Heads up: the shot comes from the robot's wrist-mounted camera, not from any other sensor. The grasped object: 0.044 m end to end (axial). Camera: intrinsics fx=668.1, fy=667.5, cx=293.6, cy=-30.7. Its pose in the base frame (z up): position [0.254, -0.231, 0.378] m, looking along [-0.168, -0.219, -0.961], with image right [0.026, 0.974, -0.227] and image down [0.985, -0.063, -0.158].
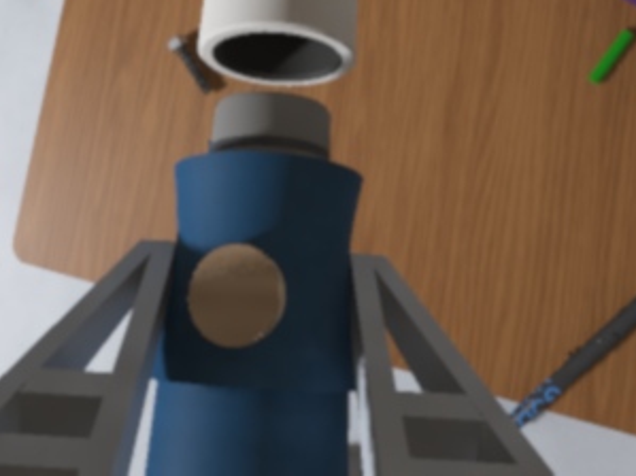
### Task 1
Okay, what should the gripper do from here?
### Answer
It's lined up and straight, so guide it straight in.

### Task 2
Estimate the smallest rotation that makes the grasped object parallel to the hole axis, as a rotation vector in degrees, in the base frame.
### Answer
[0, 0, 0]
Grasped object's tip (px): (273, 109)
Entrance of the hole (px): (277, 58)
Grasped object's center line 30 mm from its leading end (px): (252, 402)
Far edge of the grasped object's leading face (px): (272, 125)
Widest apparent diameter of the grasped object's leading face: 110 px
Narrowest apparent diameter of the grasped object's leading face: 34 px
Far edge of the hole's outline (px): (275, 79)
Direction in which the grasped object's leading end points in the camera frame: [0.05, -0.87, 0.50]
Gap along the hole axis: 7 mm
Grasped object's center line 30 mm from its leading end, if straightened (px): (252, 402)
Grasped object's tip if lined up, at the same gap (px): (273, 109)
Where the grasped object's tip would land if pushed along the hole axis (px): (277, 58)
